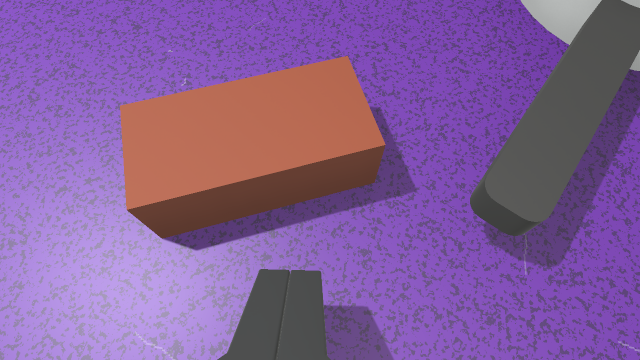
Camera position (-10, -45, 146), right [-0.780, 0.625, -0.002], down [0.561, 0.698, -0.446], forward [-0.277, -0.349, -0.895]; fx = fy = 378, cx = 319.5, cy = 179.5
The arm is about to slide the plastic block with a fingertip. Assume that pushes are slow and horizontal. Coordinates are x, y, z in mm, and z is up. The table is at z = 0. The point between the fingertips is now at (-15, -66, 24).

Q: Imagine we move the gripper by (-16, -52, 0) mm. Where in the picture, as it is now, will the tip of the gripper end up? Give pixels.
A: (240, 158)

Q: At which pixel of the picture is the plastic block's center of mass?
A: (255, 146)

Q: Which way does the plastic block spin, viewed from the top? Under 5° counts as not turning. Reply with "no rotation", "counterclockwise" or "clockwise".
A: clockwise
